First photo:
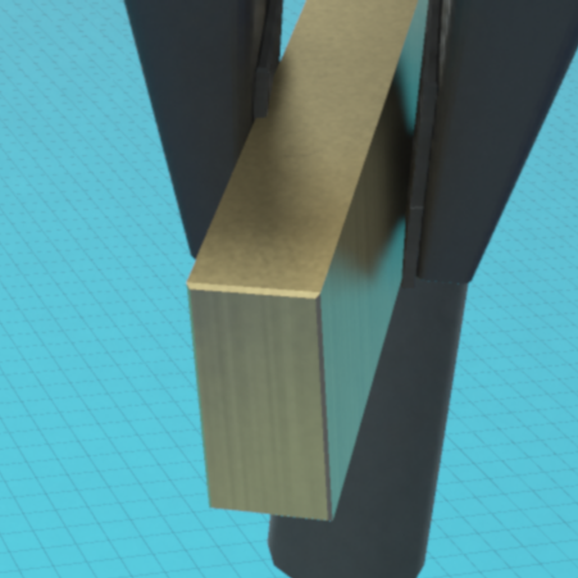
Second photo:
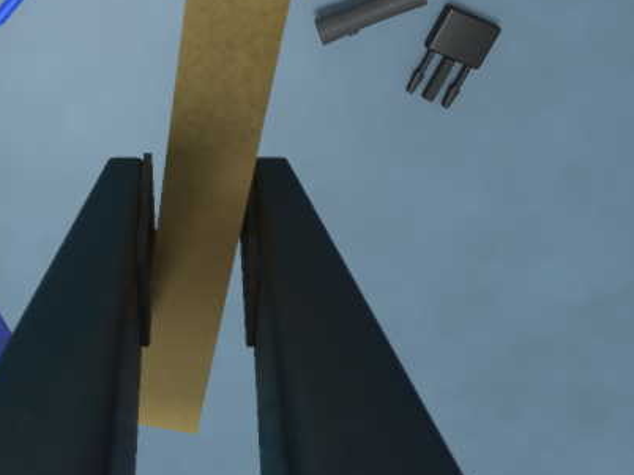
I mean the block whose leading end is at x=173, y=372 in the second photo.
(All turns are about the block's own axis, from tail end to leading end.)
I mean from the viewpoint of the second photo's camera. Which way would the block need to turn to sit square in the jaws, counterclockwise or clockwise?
Counterclockwise
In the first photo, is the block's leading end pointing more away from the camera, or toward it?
Toward
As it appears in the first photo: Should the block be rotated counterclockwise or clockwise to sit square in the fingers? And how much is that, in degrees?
Clockwise, 6°
